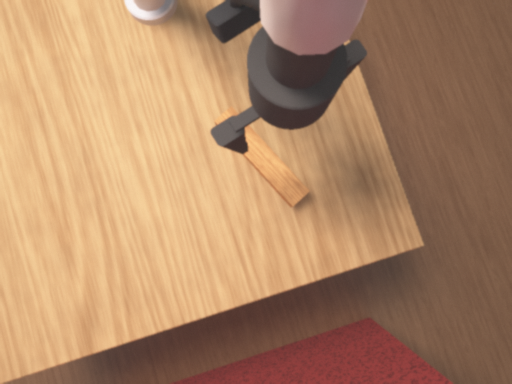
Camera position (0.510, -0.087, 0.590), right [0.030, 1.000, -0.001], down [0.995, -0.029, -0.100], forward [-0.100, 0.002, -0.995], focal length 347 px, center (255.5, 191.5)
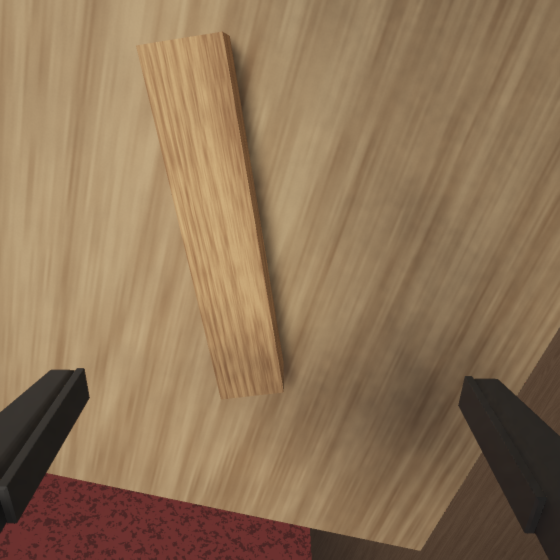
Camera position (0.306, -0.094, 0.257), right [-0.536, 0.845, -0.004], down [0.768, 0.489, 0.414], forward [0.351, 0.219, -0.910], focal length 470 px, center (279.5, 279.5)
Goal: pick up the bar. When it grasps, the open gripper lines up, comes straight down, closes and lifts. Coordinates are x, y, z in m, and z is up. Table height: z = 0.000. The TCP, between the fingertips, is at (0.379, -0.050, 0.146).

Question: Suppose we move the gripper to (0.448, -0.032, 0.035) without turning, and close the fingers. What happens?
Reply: The fingers miss it, and close on air.

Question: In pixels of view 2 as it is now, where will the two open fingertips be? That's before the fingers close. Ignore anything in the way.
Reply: (143, 361) and (334, 365)

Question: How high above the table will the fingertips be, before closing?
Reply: 0.035 m
